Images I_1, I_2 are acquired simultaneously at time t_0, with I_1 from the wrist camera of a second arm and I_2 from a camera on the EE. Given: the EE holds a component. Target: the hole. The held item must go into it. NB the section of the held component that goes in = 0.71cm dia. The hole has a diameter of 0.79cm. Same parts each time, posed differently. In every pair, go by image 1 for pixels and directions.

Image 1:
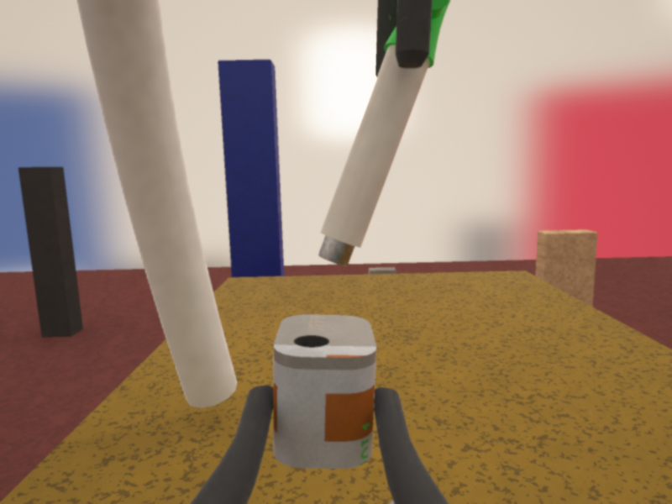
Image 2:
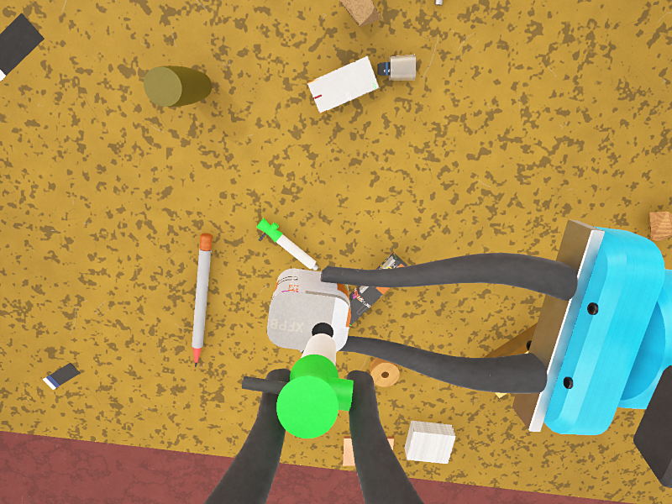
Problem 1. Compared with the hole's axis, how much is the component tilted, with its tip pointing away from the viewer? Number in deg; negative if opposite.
-4
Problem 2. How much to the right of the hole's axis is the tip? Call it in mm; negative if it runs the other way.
4.4
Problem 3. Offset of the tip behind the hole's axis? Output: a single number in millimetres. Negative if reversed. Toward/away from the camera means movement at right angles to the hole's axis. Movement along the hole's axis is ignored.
0.6
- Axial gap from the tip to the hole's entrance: 18.8 mm

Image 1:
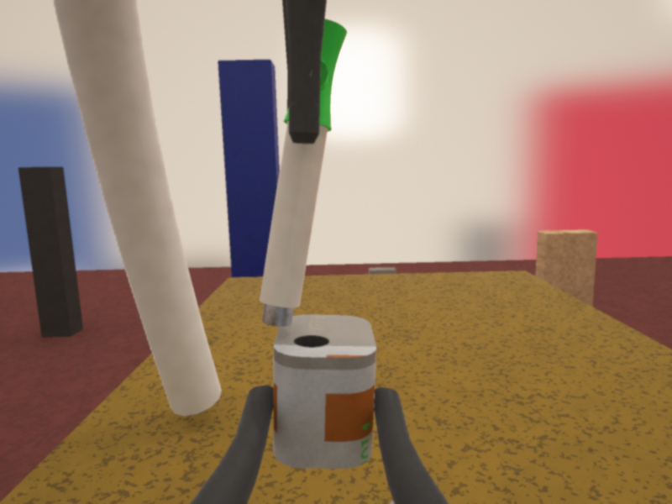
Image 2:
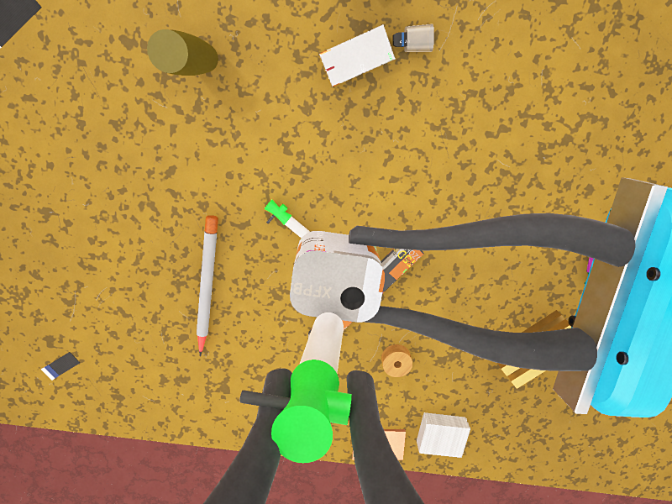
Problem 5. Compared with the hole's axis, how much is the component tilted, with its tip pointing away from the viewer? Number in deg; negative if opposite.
-5
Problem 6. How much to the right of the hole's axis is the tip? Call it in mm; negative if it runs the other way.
-8.3
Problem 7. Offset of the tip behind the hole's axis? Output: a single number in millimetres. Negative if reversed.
7.1
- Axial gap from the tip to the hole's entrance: 2.0 mm

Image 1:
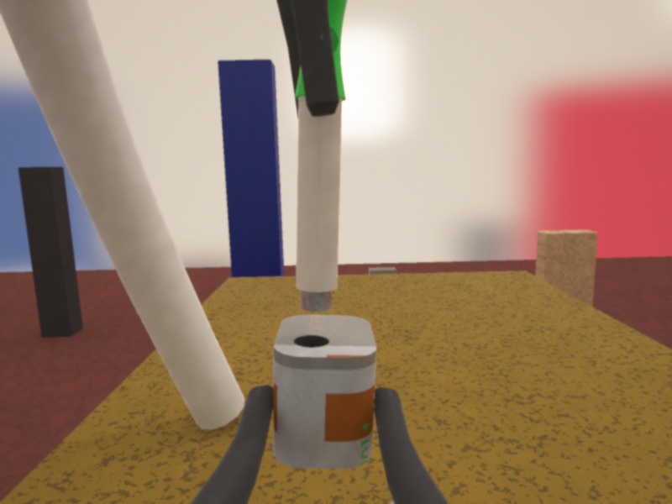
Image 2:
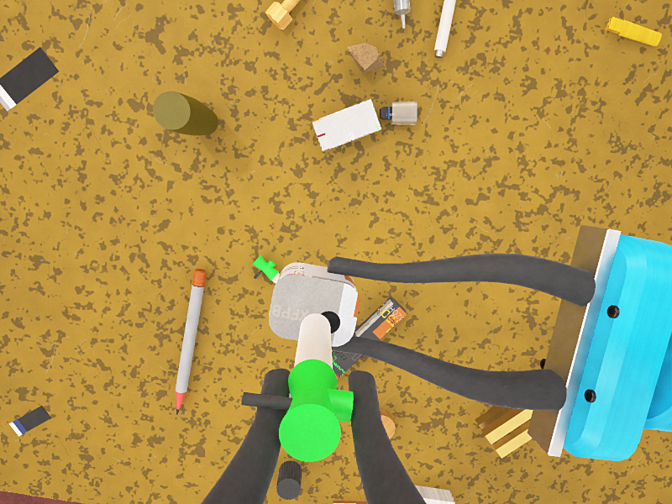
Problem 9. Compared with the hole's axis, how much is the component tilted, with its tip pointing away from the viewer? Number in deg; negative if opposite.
0
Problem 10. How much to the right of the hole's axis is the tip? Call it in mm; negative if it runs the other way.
0.9
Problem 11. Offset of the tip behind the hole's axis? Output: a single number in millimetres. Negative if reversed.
4.6
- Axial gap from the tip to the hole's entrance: 6.7 mm
